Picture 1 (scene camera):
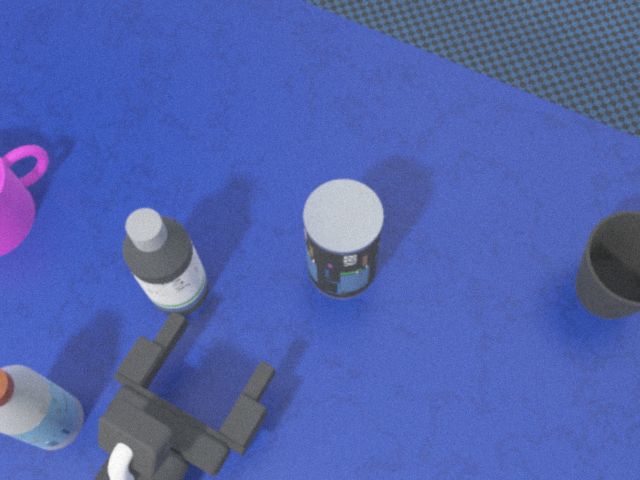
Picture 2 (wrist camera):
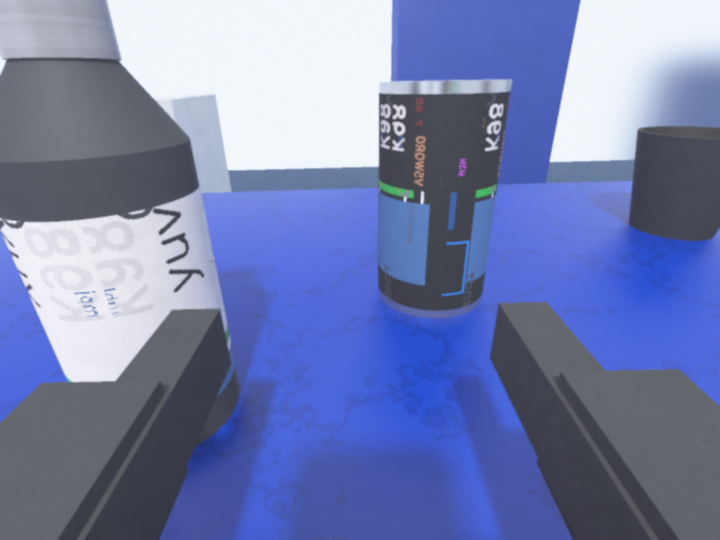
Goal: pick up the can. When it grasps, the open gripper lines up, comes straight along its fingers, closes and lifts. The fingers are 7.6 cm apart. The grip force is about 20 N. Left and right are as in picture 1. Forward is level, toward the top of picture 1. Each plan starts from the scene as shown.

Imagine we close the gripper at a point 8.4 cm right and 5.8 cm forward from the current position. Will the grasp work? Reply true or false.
false

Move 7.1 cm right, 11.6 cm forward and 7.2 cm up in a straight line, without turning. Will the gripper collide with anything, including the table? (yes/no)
yes

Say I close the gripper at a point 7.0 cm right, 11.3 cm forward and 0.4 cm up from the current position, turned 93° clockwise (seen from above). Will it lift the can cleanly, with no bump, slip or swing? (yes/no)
no

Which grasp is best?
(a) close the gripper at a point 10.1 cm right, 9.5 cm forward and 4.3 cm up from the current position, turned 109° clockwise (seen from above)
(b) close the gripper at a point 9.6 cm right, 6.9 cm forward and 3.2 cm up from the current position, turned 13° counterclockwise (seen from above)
(a)

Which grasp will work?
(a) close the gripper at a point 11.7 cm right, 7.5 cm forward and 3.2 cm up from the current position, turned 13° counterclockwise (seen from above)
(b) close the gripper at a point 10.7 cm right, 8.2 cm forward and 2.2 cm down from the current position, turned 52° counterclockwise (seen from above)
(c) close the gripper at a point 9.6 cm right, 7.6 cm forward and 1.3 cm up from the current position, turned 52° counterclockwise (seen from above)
(b)
